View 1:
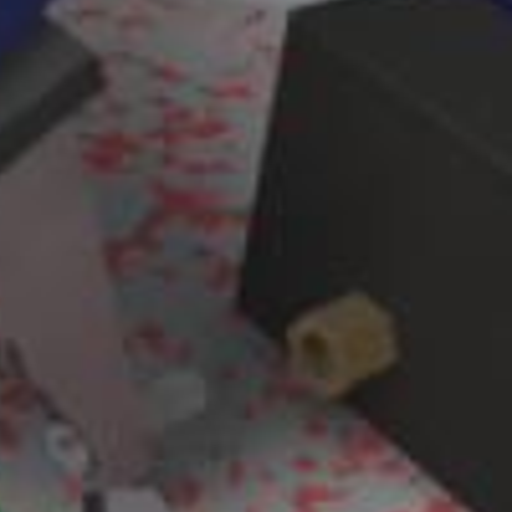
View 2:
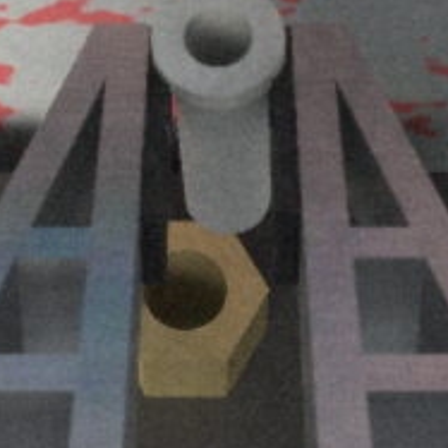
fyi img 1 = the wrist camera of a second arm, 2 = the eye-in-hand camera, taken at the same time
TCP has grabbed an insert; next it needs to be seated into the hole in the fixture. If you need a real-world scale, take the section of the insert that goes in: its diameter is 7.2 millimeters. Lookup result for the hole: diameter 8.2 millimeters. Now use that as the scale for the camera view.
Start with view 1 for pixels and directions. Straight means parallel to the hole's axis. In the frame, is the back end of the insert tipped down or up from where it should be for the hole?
down
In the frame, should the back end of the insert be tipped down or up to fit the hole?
up
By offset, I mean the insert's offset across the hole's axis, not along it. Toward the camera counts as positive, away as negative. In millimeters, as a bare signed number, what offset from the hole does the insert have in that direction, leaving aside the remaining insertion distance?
-2.5
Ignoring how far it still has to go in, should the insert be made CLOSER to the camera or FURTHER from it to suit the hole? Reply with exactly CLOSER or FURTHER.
CLOSER
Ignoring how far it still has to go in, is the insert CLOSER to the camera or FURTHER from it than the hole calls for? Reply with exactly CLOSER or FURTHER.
FURTHER
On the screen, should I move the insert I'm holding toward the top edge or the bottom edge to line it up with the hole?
bottom
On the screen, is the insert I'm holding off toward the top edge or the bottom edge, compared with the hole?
top
